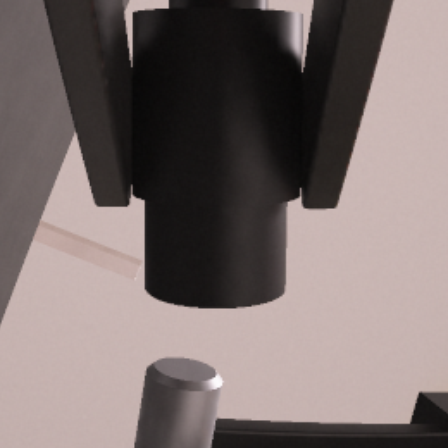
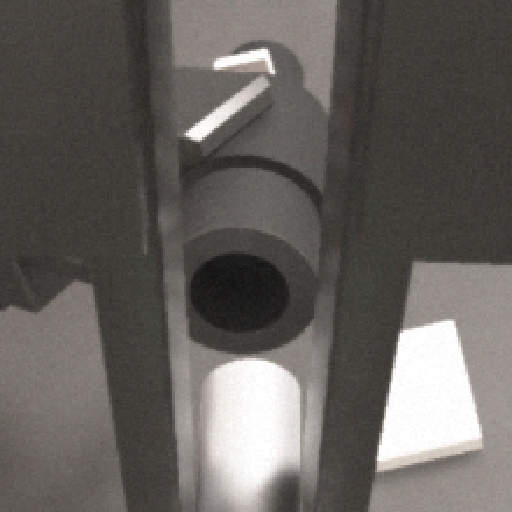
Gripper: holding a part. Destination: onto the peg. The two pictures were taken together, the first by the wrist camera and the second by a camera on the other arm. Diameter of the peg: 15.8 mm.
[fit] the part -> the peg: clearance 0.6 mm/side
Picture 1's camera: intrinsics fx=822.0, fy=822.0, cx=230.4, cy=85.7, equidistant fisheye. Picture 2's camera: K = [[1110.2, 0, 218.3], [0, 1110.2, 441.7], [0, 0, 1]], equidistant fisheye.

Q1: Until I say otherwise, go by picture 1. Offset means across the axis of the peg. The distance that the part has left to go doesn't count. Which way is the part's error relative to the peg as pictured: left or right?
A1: Right
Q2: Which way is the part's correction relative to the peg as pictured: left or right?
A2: Left
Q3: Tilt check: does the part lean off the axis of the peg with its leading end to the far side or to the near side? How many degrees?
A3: 0 degrees
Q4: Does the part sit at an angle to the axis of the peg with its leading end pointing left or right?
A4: right
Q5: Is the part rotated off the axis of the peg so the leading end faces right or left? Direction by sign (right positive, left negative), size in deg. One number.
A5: +9
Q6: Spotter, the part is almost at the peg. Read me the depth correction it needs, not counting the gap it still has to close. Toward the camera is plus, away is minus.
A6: -1.5 mm
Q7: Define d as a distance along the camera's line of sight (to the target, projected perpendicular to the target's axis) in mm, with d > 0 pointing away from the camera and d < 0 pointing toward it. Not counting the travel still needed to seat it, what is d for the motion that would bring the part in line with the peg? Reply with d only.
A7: 1.5
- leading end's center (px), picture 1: [215, 289]
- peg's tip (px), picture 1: [185, 368]
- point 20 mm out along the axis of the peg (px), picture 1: [201, 276]
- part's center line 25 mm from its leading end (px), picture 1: [216, 163]
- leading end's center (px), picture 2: [239, 293]
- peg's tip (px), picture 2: [250, 385]
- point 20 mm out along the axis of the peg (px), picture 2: [253, 297]
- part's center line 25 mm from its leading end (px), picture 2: [247, 214]
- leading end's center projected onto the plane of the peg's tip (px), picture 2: [236, 375]
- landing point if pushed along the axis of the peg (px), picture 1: [200, 374]
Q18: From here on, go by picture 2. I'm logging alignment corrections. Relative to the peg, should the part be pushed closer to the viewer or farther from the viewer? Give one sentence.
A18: It should be pushed farther from the viewer.
